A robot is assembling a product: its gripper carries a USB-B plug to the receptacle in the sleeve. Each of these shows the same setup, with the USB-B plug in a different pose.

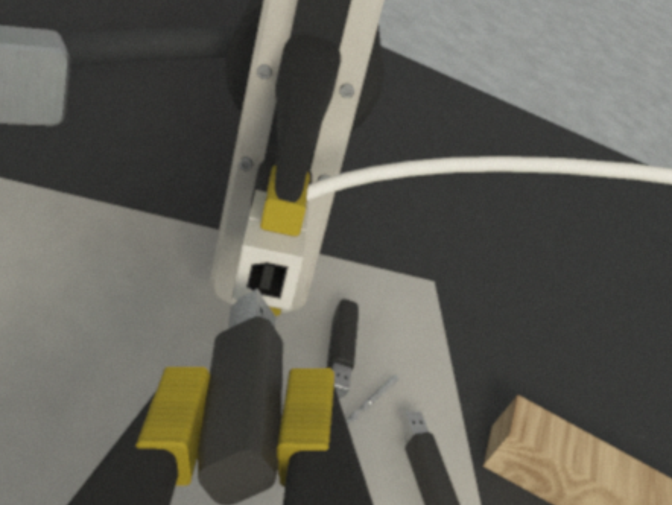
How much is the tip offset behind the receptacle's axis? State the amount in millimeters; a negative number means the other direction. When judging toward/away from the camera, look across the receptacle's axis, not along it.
-0.8

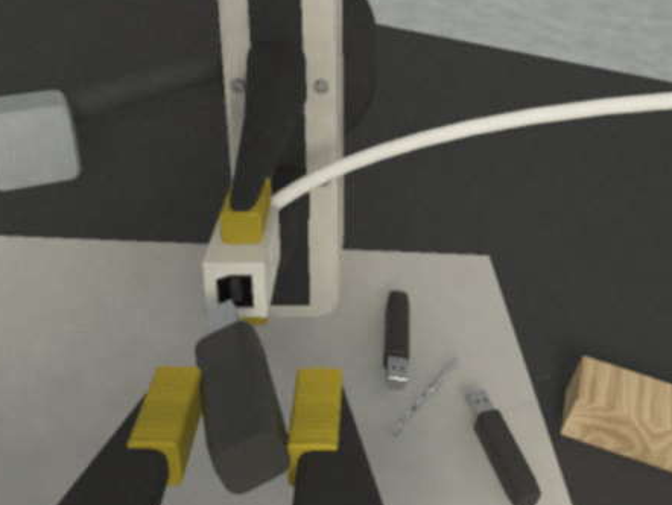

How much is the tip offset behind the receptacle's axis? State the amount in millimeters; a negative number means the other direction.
-1.6

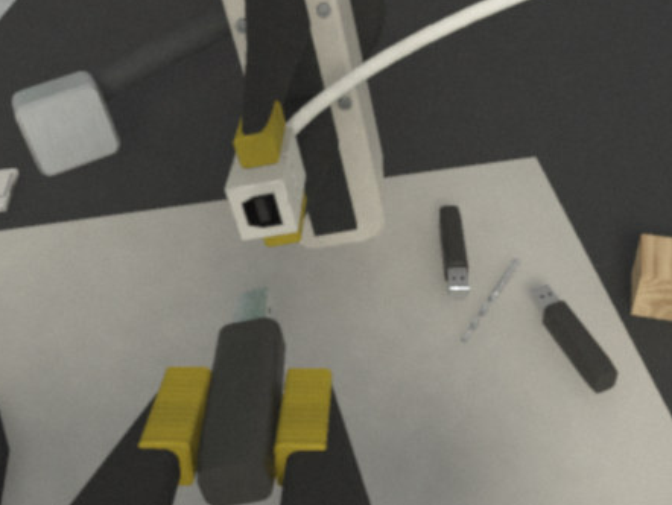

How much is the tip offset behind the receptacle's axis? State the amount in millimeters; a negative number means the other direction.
6.2

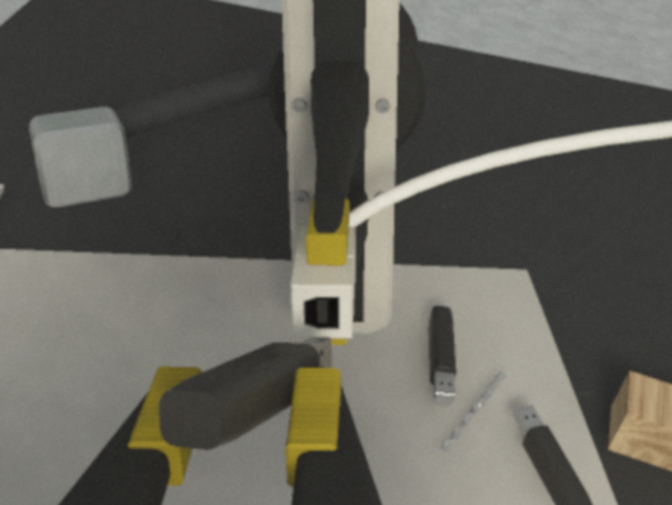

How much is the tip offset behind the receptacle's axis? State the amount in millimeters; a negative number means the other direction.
0.1

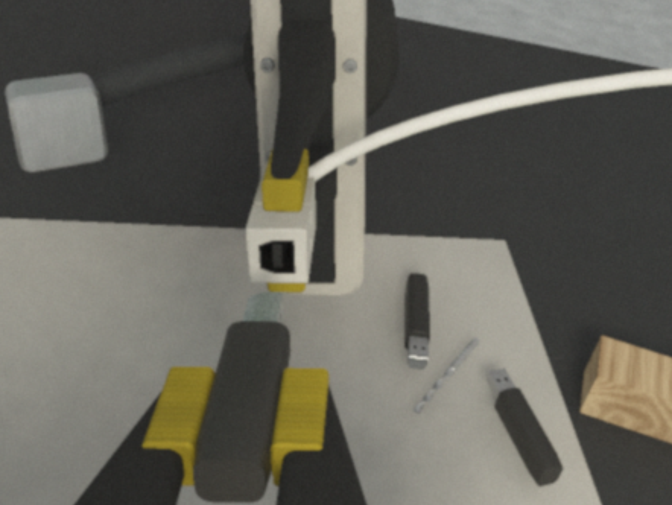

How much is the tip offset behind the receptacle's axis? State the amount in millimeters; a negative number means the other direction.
0.0
